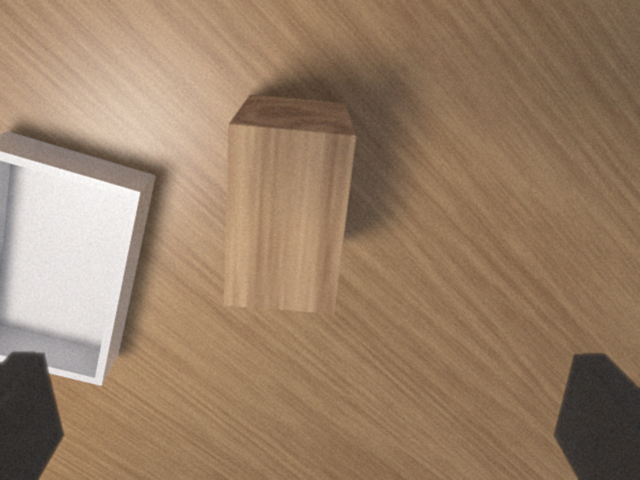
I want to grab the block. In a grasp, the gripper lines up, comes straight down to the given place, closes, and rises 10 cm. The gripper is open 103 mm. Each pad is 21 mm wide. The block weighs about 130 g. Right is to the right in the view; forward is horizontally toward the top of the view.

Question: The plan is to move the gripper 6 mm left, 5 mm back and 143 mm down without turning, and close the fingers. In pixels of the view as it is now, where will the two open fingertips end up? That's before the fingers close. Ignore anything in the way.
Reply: [184, 190] and [411, 192]

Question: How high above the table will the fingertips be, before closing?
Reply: 25 mm

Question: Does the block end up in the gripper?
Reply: Yes

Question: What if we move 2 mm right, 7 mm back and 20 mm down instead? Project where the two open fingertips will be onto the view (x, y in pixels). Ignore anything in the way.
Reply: [106, 361] and [531, 362]

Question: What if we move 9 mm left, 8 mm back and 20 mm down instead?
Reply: [60, 366] and [482, 367]

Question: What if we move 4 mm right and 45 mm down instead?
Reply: [141, 285] and [506, 287]

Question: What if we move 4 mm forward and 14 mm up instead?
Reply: [15, 432] and [600, 432]
